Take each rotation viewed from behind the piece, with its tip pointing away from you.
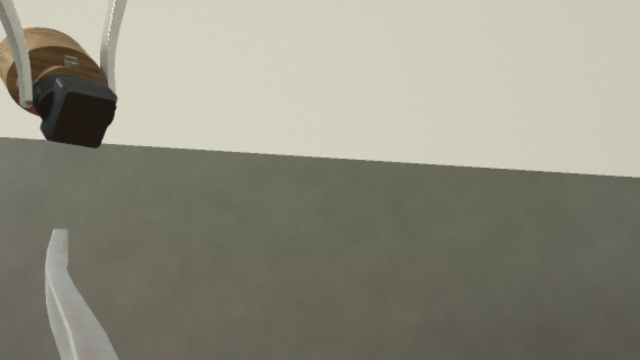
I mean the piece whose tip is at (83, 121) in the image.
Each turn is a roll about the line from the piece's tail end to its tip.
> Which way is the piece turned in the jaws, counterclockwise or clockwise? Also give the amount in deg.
Counterclockwise, 11.9 degrees
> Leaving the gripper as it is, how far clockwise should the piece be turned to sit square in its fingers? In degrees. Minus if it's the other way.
+11.9
